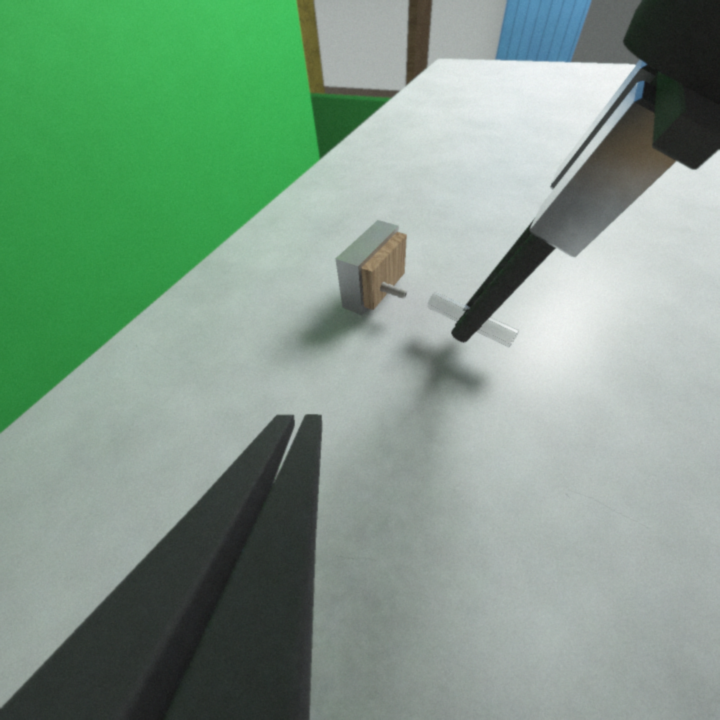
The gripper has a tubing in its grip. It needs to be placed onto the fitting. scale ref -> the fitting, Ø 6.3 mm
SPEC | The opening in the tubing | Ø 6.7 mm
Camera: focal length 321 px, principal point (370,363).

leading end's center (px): (432,300)
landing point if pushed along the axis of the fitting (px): (406,290)
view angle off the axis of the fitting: 71°
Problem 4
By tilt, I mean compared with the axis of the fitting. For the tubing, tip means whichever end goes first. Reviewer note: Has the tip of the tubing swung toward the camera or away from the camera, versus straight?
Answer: The tip has swung 6° away from the camera.
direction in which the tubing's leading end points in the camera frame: [-0.77, -0.48, 0.41]
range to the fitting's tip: 20.8 cm
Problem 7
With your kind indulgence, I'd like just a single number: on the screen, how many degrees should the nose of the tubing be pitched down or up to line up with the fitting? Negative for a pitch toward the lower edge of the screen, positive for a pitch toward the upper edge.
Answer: -6°
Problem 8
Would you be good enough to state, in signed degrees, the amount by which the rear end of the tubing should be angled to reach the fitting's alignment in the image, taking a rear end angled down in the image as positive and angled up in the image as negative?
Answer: -6°
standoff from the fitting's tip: 17.7 mm
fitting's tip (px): (405,294)
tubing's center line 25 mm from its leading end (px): (469,317)
